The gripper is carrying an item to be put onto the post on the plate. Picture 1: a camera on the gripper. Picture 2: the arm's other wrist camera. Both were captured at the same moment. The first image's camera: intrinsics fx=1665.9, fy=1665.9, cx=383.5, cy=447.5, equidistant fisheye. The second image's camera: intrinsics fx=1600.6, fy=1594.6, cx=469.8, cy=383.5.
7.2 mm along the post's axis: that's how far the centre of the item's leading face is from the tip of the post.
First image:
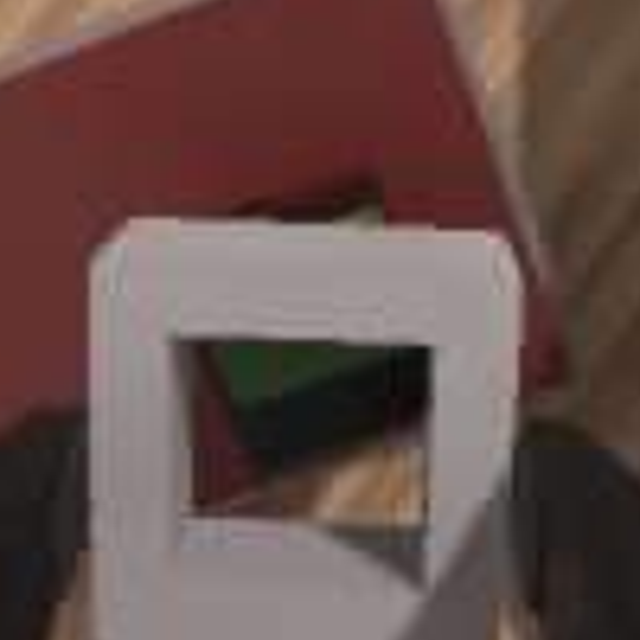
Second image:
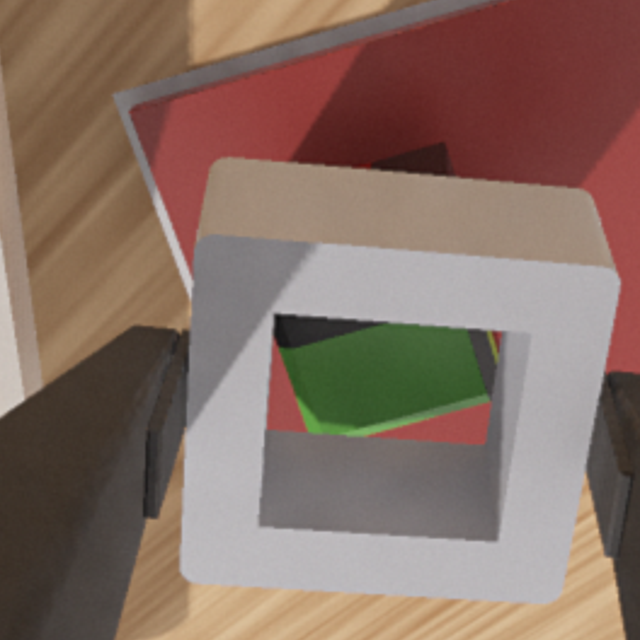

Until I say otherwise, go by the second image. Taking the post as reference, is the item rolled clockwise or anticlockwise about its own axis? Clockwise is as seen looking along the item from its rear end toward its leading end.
Clockwise

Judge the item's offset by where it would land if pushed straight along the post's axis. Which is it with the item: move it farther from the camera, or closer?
Move it farther from the camera, 2.8 mm.

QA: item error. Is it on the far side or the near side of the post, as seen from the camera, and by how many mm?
Near side, 2.8 mm

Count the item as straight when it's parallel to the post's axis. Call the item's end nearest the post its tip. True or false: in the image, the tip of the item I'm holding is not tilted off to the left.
False

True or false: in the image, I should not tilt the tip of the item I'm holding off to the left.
True

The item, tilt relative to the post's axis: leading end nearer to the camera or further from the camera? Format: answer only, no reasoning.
Nearer

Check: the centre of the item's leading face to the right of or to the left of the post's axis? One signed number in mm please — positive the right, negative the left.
+0.8

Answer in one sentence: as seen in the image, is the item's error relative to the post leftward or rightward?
Its error is rightward.
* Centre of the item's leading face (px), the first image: (309, 411)
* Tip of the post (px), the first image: (315, 364)
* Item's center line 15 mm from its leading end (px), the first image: (302, 451)
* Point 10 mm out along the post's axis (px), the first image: (315, 396)
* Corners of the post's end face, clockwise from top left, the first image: (196, 315), (369, 251), (432, 413), (264, 472)
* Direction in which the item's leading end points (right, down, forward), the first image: [0.00, -0.30, 0.95]
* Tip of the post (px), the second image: (380, 340)
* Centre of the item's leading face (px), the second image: (387, 341)
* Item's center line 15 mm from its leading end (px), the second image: (390, 407)
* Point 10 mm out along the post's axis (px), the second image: (378, 373)
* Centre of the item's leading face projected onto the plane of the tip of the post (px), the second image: (387, 319)
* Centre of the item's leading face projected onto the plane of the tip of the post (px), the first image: (309, 387)
